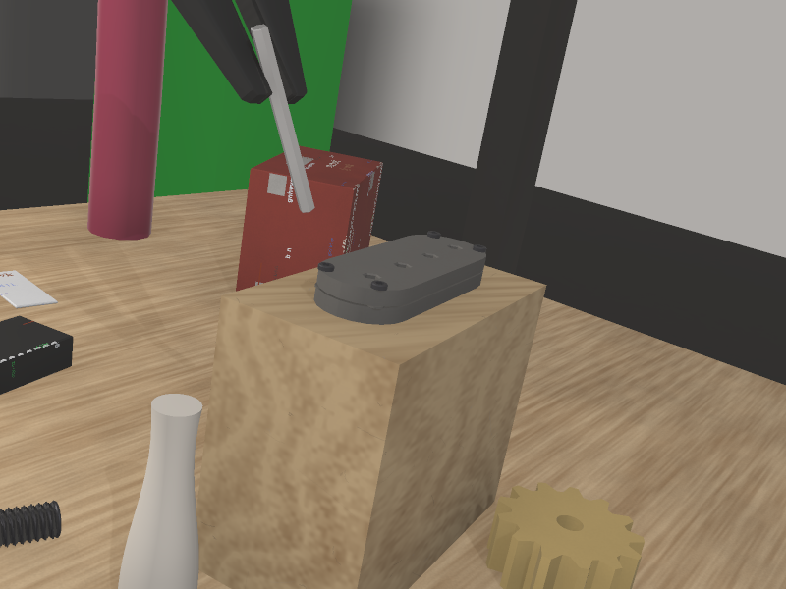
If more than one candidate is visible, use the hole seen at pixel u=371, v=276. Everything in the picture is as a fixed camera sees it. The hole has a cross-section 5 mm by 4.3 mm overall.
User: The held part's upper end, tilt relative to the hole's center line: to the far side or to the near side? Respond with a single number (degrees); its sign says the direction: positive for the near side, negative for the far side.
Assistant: 18
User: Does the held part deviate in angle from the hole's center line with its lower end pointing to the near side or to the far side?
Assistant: Far side
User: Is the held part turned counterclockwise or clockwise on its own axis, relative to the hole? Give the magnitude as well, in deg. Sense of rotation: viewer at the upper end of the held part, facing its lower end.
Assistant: Can't tell exactly from this view: somewhere between 19° clockwise and 10° counterclockwise. A closer look or another angle would help.
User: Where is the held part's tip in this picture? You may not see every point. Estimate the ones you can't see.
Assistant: (307,209)
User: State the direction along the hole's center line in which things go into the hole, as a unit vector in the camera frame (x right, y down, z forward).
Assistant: [-0.17, 0.93, 0.31]
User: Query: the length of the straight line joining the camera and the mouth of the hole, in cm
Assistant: 25.4 cm
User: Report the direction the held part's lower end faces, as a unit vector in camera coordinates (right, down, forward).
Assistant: [0.17, 0.79, 0.58]
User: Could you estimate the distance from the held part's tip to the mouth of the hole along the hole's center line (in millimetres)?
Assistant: 16.0
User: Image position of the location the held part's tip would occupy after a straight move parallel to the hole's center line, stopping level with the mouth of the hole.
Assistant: (299,261)
